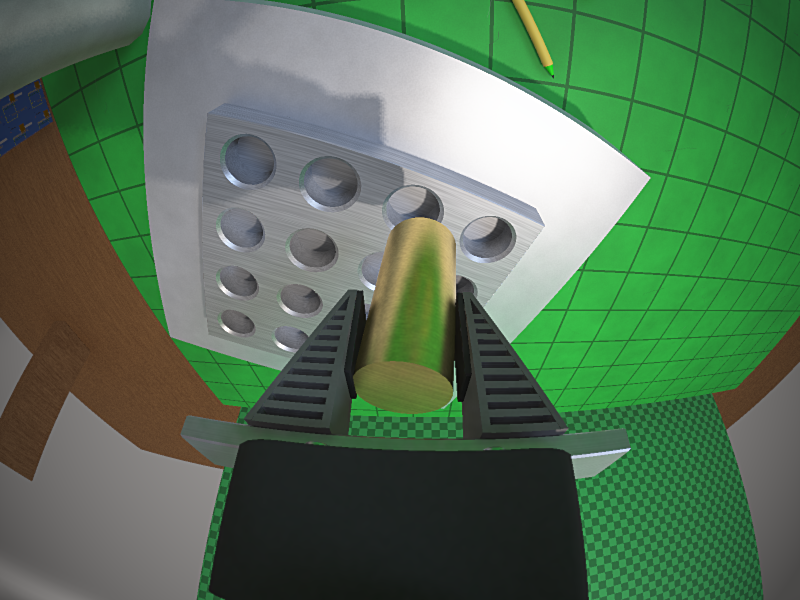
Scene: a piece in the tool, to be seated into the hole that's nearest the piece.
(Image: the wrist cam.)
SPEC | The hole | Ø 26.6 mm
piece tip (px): [421, 247]
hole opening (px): [413, 212]
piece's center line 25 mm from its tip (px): [415, 292]
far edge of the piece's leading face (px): [421, 273]
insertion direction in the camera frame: [0.05, -0.73, 0.69]
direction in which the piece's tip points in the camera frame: [0.13, -0.72, 0.68]
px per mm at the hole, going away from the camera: 1.7
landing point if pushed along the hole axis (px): [420, 194]
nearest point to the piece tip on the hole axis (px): [412, 267]

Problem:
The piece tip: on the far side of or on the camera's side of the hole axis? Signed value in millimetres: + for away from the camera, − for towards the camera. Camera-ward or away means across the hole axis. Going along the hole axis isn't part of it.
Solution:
-9.9

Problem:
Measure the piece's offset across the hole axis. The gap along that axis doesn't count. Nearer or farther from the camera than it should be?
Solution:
nearer

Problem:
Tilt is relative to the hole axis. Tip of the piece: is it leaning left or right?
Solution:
Right.
